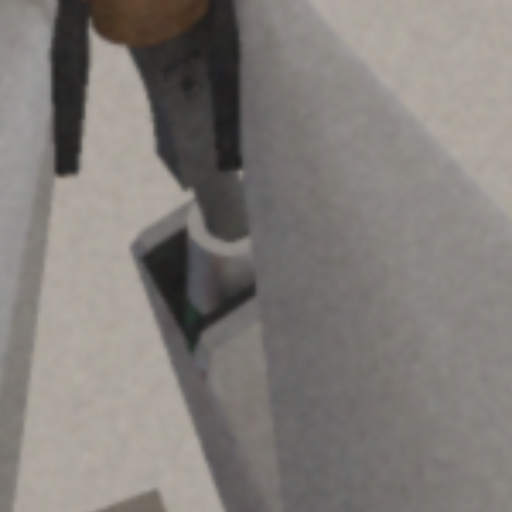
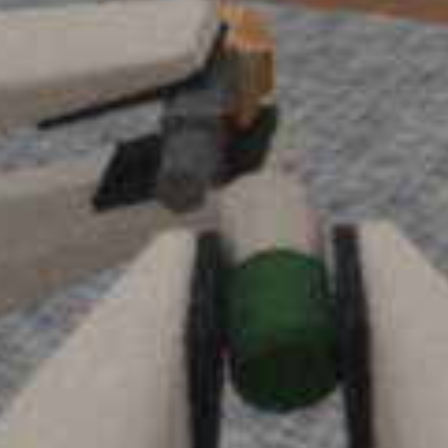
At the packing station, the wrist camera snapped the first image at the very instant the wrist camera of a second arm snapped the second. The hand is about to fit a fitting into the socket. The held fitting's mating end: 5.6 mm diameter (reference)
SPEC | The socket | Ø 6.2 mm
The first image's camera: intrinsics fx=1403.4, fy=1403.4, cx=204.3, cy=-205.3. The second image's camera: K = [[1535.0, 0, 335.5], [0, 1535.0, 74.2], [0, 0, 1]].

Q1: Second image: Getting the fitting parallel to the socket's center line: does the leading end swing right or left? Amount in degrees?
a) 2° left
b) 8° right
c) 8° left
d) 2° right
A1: b
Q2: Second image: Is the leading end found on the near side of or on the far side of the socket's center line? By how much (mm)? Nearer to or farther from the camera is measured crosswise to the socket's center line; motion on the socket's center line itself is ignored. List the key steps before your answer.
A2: The second image: leading end at (180, 191), socket at (265, 213)
The first image: leading end at (230, 221), socket at (228, 221)
Let g be the gap along the axis, d the offset away from the second image's camera, and s the offset to the right in the second image
s ≈ -8.4 mm
In the second image it looks 3.7 mm out along the axis: 0.6 g - 0.8 d - 0.04 s = 3.7
In the first image it looks 0.2 mm across the axis (right is positive): -0.89 d - 0.46 s = 0.2
Solving: g = 11.1 mm, d = 4.1 mm
So: 4.1 mm to the far side
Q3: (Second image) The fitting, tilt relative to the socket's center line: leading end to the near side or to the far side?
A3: near side
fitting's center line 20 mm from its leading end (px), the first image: (184, 94)
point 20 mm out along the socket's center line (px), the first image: (233, 104)
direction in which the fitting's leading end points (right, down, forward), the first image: [0.25, 0.83, 0.51]
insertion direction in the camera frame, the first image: [-0.02, 0.84, 0.54]
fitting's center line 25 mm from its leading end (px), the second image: (204, 111)
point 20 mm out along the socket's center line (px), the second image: (249, 105)
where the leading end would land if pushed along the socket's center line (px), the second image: (184, 256)
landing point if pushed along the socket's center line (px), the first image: (227, 285)
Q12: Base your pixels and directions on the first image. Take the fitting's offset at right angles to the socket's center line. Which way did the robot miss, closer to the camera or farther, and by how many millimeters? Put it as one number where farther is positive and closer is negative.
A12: -9.4 mm
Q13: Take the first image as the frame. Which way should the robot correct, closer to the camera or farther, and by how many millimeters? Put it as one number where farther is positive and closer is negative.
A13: +9.4 mm
